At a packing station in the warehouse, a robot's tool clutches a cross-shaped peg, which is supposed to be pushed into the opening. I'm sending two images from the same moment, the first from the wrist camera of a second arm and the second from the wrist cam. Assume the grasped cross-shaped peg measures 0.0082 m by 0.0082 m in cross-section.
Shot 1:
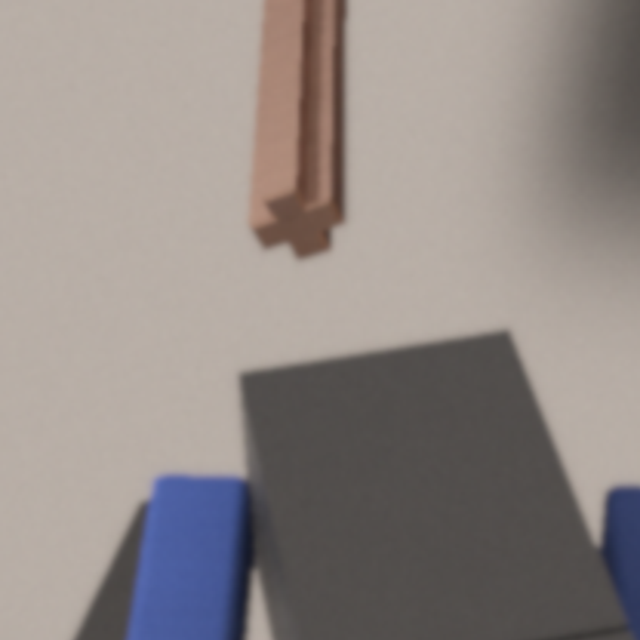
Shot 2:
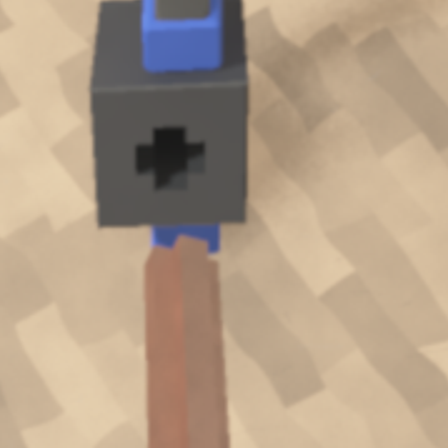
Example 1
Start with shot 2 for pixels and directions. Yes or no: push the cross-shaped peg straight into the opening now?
No. Swing the cross-shaped peg's rear end 2 deg left and 12 deg closer to the camera, pivoting on its tip. Twist it 22 deg counterclockwise, as seen from its rear end. Move the cross-shaped peg 1.6 mm left and 1.0 mm farther from the camera. Then slide it straight in.
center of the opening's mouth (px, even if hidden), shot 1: [374, 441]
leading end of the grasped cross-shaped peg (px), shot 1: [296, 226]
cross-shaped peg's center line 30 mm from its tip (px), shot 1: [303, 43]
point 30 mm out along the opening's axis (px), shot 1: [303, 201]
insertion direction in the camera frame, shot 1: [0.18, 0.63, -0.76]
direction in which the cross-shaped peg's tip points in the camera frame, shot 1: [-0.03, 0.62, -0.78]
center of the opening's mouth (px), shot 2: [170, 159]
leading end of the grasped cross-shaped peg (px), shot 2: [180, 260]
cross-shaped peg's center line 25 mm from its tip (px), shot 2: [187, 416]
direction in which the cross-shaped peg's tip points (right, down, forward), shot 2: [0.04, -0.79, 0.61]
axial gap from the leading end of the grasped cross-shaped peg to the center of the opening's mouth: 28.5 mm
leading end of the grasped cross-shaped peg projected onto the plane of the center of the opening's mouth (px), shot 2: [181, 152]
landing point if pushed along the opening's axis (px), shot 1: [363, 456]
